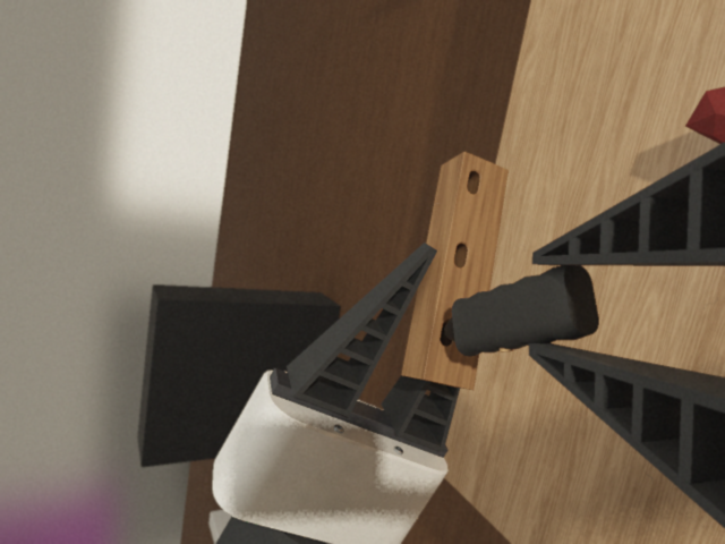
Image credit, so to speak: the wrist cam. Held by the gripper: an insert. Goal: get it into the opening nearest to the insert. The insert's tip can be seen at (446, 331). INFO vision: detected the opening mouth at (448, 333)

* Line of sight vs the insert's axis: 36°
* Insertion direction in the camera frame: [-0.37, 0.11, 0.92]
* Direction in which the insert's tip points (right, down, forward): [-0.43, 0.25, 0.87]
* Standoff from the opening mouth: 1.3 mm
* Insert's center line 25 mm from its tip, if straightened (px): (481, 331)
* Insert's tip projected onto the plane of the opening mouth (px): (445, 331)
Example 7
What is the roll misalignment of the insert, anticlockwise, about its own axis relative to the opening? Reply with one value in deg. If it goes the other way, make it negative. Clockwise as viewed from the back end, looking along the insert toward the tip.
+13
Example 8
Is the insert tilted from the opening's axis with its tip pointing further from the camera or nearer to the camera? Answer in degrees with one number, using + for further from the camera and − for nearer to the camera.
-4
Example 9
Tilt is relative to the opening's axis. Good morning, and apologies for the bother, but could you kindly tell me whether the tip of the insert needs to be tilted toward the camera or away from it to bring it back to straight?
Away
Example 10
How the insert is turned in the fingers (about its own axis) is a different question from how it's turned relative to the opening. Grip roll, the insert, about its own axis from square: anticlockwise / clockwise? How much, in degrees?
1° clockwise
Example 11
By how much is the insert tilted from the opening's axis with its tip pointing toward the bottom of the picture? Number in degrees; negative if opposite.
+8
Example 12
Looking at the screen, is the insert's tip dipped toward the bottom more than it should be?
Yes
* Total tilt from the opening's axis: 9°
